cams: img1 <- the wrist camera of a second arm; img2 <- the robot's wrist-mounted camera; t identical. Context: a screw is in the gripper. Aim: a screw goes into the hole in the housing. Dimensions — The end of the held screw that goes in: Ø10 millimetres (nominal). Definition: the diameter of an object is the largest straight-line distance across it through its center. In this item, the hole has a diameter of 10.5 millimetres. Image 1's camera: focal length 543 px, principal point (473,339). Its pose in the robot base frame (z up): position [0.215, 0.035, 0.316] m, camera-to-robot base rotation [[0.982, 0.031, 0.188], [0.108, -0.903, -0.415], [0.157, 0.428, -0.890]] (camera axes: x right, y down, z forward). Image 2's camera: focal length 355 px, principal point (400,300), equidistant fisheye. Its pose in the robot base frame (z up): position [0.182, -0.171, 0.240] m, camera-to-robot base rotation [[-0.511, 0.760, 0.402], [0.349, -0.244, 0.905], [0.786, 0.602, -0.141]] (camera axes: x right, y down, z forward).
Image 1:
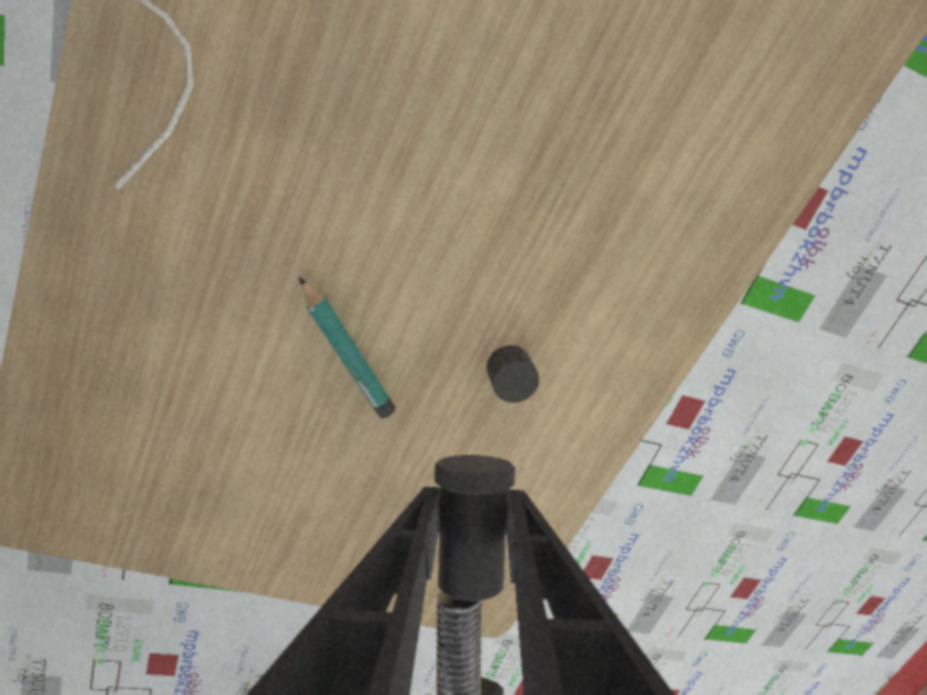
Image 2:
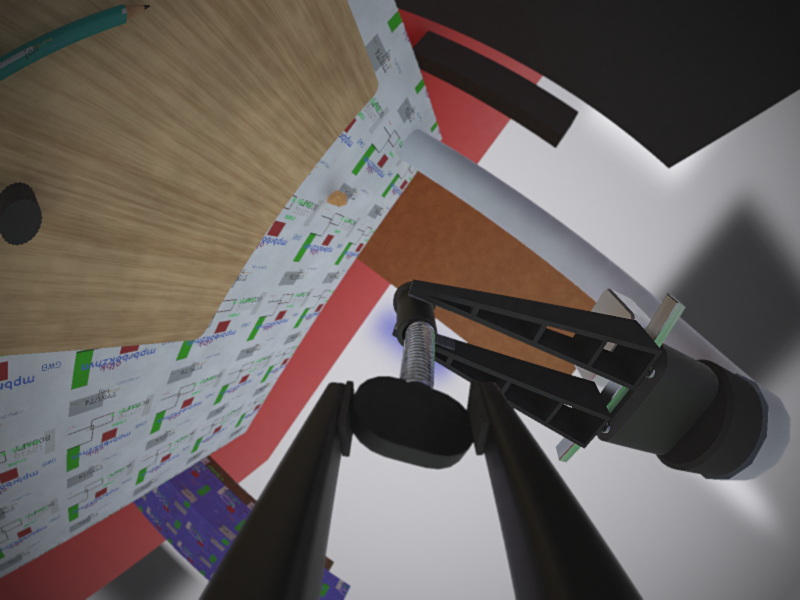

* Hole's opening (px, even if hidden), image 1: (470,585)
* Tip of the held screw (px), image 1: (459,596)
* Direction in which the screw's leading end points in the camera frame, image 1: [0.01, -0.99, -0.11]
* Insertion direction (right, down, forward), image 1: [0.04, -1.00, -0.02]
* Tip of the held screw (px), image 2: (420,333)
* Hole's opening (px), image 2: (416,334)
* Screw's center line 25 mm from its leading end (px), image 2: (416,381)
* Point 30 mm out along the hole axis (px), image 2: (421,394)
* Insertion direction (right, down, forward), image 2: [0.00, -0.47, 0.88]
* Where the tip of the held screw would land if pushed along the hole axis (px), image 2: (420,329)
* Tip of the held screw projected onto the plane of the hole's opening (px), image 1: (459,585)

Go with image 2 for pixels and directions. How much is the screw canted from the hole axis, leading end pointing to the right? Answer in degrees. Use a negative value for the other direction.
5

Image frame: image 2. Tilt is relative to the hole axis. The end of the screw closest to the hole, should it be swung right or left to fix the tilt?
It should be swung left.

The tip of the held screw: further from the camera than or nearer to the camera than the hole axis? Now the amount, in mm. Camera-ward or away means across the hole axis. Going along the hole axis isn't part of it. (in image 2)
2.1 mm nearer

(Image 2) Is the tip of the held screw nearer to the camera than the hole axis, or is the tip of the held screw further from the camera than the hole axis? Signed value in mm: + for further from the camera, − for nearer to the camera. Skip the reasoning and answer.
-2.1

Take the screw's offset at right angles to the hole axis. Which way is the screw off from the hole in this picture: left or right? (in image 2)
right

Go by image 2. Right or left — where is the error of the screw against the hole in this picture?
Right

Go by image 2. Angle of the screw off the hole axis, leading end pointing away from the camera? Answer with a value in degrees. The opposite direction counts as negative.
1

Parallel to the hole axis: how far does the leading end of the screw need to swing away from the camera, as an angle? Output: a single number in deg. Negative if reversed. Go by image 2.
-1
